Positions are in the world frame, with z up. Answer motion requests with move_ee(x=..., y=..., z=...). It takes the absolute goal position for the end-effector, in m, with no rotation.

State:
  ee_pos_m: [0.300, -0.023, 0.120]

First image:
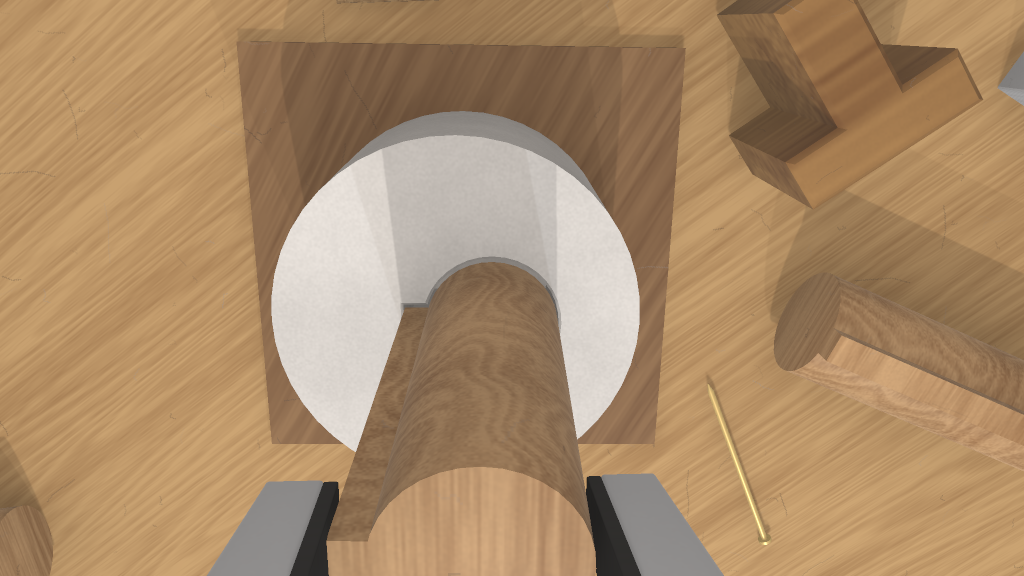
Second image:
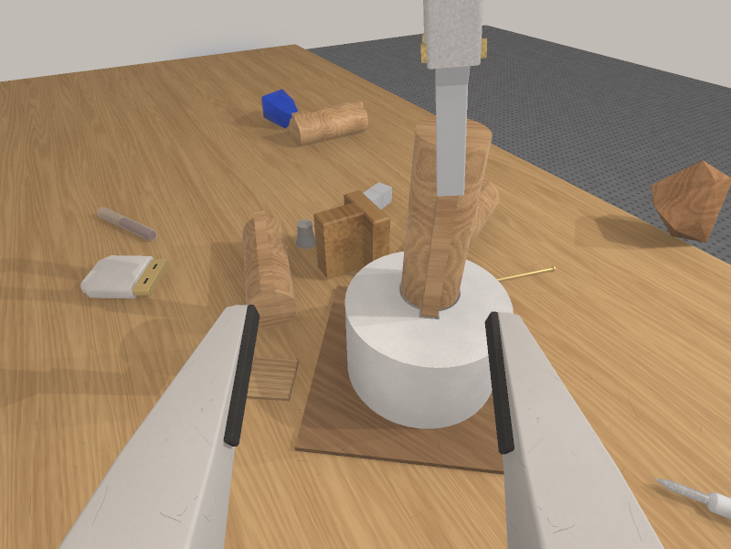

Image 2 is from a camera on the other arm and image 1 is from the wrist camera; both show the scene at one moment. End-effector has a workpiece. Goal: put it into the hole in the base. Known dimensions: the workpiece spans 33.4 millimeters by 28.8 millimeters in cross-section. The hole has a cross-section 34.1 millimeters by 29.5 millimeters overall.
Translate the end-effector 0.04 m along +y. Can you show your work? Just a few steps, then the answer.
Now at [0.300, -0.023, 0.120]
Move by [0.000, 0.040, 0.000]
x: 0.300 + 0.000 = 0.300
y: -0.023 + 0.040 = 0.017
z: 0.120 + 0.000 = 0.120
Answer: move_ee(x=0.300, y=0.017, z=0.120)
